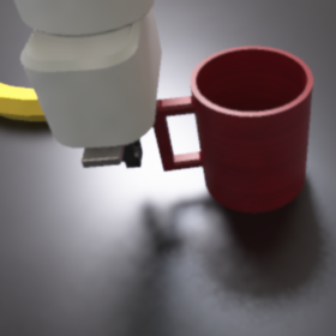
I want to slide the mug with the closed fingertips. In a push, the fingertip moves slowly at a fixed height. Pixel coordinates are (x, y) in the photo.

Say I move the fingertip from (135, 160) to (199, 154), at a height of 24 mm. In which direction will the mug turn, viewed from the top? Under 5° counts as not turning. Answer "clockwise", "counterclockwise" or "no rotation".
no rotation
